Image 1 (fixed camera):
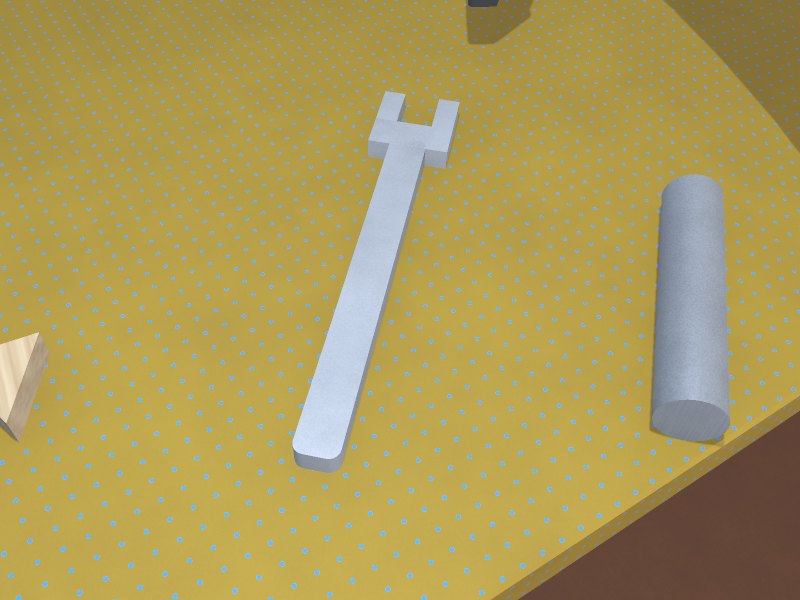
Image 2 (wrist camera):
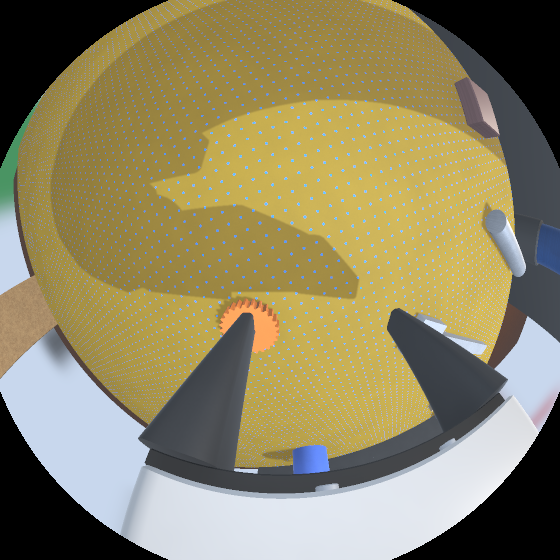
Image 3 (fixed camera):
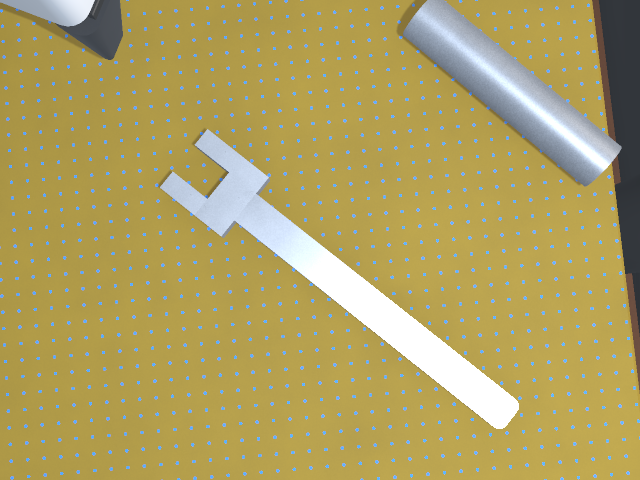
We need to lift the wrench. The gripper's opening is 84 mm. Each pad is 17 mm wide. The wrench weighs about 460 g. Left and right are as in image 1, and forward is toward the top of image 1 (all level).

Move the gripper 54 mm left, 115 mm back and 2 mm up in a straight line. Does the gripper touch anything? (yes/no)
no
